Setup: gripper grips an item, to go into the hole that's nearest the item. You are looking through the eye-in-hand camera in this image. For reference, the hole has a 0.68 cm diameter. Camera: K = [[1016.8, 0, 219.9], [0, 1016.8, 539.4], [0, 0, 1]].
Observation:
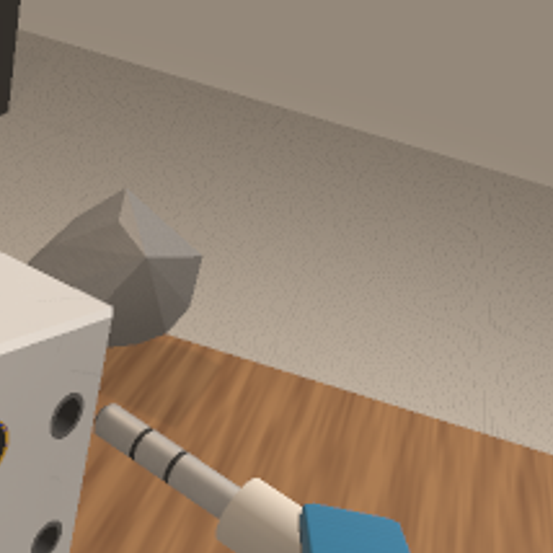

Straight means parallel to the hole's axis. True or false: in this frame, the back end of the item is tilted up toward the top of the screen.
False
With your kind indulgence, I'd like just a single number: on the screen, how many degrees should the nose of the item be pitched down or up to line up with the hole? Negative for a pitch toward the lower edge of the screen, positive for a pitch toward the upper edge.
-5°
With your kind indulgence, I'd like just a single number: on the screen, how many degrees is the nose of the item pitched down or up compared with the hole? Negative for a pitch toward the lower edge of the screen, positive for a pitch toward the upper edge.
+5°
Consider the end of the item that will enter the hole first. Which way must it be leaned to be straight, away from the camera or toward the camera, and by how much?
Away from the camera, 2°
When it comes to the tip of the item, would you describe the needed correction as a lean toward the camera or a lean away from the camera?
Away
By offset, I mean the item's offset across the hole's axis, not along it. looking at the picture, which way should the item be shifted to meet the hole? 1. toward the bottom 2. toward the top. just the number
1
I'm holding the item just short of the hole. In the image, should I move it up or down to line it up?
down
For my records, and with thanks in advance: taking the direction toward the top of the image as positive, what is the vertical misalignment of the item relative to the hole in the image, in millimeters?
+3 mm
